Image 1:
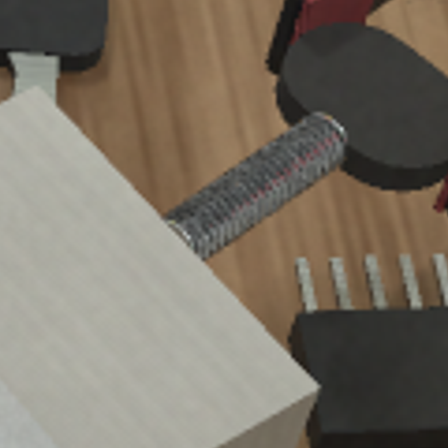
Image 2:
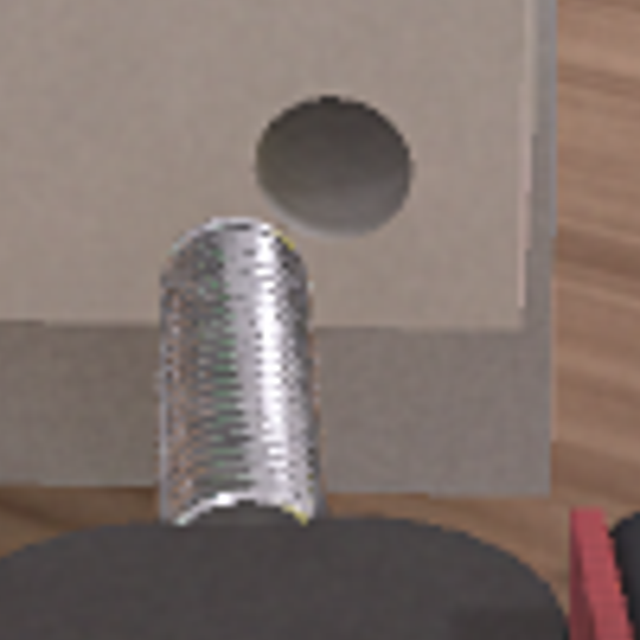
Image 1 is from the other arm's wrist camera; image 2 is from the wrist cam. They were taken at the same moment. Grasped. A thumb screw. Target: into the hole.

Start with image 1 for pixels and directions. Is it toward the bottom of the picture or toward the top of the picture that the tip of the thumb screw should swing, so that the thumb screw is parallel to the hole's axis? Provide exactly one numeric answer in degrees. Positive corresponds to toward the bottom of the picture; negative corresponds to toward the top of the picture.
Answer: -6

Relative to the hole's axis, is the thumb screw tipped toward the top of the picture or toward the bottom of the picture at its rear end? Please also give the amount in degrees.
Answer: 6° up

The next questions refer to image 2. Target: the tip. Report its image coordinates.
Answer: (234, 281)

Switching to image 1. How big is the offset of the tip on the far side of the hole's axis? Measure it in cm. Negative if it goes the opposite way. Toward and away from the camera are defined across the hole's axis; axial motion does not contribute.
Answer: -0.20

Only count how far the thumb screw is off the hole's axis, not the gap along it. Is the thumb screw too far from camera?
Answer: No

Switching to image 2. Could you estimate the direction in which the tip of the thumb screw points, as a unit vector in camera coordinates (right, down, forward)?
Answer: [0.01, -0.45, 0.89]

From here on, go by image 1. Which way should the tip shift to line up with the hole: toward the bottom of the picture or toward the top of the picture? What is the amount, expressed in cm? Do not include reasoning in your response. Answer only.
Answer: 0.36 cm up

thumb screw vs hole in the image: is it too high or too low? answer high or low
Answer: low

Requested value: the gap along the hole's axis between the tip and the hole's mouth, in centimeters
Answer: 1.40

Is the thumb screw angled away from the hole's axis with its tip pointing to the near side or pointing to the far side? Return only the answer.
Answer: Near side

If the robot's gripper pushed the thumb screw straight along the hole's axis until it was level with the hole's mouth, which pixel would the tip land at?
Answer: (83, 295)

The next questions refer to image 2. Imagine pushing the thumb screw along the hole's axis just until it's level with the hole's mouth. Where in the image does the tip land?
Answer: (259, 170)

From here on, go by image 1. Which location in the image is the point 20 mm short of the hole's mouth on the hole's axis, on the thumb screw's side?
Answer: (188, 205)

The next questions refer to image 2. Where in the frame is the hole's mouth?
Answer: (332, 169)

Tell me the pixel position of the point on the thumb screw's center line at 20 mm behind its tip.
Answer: (241, 473)

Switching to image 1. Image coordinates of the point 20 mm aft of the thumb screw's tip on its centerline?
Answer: (280, 171)

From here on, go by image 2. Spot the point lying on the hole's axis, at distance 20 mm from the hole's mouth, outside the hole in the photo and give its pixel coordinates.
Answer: (303, 334)

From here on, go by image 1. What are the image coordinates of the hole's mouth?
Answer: (63, 272)

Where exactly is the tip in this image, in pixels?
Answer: (171, 247)

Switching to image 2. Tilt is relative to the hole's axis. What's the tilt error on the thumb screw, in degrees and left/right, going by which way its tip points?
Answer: 7° left

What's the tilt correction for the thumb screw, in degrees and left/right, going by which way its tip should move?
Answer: 7° right
